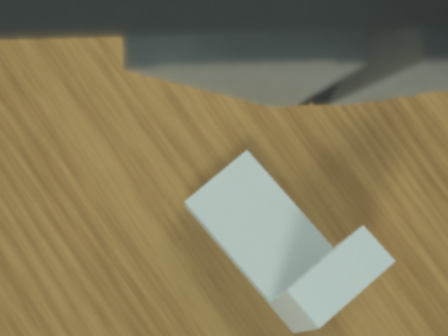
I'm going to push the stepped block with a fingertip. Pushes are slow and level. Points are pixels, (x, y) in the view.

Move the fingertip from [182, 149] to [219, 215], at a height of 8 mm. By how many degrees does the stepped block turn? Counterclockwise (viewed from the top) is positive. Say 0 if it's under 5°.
9
